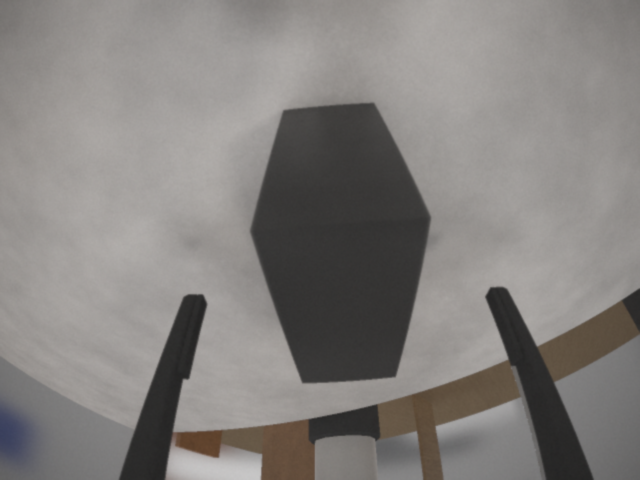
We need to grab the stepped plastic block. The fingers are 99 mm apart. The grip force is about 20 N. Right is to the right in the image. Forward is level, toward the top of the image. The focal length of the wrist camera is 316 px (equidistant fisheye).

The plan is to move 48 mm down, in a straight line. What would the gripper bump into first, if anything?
The table

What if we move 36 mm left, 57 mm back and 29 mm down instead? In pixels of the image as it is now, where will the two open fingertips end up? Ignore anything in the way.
(184, 317) and (364, 319)

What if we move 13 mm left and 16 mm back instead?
(186, 322) and (442, 319)

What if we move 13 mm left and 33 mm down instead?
(196, 235) and (433, 232)

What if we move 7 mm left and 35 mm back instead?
(212, 346) and (442, 342)

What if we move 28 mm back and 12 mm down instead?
(229, 314) and (454, 309)
